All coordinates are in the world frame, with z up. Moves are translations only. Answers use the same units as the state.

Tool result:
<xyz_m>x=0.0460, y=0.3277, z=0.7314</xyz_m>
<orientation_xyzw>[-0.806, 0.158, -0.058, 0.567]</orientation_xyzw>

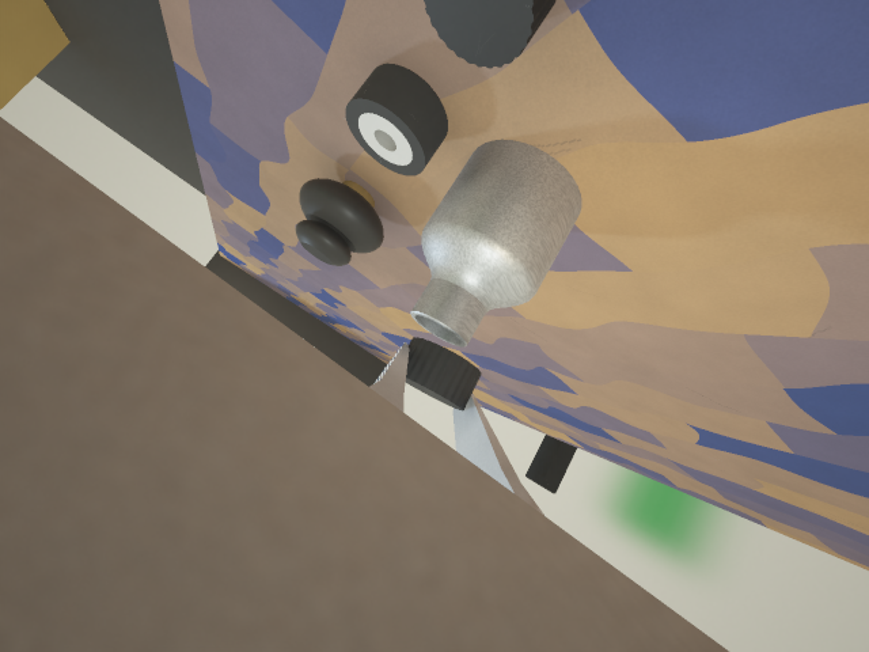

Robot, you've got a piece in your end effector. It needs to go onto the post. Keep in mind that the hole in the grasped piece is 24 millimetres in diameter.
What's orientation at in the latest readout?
[-0.806, 0.158, -0.058, 0.567]
